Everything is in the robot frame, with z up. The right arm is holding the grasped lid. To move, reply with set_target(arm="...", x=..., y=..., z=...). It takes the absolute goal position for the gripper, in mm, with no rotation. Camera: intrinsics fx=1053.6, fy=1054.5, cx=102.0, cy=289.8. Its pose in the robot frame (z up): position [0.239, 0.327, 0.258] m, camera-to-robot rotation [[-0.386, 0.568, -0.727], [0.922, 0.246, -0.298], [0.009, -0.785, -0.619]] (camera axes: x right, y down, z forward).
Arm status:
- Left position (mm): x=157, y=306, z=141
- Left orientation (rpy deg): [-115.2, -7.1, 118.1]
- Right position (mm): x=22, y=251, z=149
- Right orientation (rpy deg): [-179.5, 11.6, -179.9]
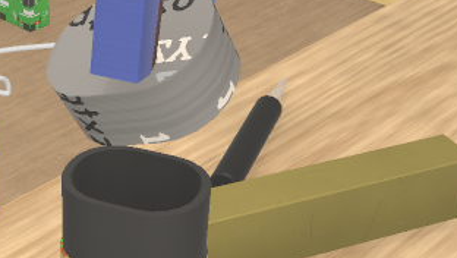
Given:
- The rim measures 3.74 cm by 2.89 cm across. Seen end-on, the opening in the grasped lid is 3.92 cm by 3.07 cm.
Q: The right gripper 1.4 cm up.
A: set_target(arm="right", x=22, y=251, z=163)

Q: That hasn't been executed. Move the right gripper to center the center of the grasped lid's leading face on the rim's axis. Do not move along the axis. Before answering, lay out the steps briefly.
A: Now at x=22, y=251, z=149
Move by x=6, y=-3, z=0
x: 22 + 6 = 28
y: 251 - 3 = 248
z: 149 + 0 = 149
So: set_target(arm="right", x=28, y=248, z=149)
